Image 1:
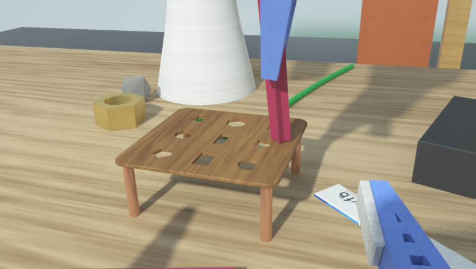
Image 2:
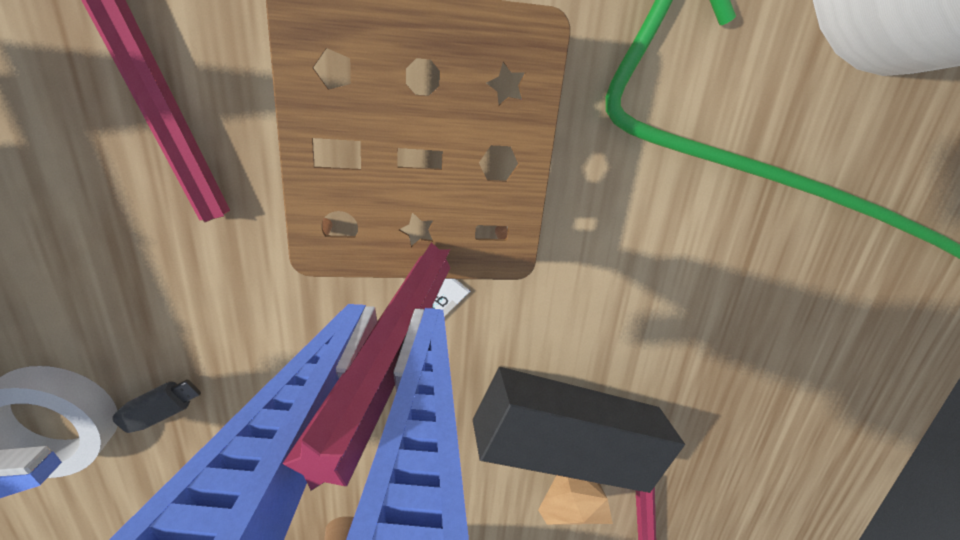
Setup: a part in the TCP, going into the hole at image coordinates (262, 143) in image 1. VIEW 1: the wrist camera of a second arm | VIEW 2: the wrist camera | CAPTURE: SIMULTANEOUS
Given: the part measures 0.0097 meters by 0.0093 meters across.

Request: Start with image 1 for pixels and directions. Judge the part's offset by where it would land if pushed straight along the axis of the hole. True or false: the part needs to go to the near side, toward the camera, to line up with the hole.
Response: True
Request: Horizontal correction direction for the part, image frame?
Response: left
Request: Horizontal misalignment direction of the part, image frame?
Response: right
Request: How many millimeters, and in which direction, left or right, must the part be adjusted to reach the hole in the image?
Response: 9.0 mm, left
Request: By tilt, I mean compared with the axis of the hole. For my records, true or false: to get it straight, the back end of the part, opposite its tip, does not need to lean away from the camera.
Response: False
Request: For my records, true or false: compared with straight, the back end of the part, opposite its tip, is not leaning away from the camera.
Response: True
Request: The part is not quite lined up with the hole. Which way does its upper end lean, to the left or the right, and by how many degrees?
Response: To the left, 5°
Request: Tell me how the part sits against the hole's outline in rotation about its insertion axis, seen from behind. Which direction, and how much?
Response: Counterclockwise, 4 degrees
